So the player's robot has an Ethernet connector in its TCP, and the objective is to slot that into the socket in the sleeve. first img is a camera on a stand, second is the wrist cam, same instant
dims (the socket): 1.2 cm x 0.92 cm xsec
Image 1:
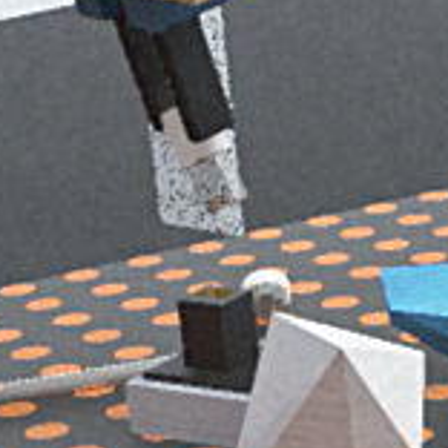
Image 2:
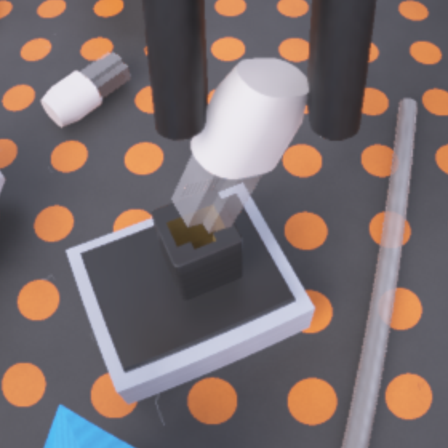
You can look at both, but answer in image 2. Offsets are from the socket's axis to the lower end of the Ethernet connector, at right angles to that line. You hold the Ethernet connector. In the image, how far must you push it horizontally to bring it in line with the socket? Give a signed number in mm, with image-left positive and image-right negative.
+2.4 mm

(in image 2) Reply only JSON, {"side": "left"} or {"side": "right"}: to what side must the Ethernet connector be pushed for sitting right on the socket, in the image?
{"side": "left"}

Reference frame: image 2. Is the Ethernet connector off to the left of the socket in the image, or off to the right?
It's off to the right.

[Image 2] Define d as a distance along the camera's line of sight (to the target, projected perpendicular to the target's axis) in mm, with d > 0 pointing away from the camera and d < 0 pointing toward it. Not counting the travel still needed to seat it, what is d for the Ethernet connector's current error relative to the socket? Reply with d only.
-9.9

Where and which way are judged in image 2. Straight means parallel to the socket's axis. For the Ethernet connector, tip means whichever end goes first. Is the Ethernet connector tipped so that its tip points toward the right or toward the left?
Its tip points toward the left.

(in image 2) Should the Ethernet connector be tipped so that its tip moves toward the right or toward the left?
Its tip should move toward the right.

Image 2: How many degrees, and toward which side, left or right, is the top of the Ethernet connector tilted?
24 degrees, right

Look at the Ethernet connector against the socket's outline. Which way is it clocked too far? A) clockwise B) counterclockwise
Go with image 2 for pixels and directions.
B

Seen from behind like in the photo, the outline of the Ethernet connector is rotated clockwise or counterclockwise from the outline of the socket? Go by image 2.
counterclockwise

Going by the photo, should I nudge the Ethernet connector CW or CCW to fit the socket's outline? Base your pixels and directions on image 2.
Nudge it 5° CW.

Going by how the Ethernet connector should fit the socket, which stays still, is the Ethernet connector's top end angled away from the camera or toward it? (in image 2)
The top end is angled 8 degrees away from the camera.
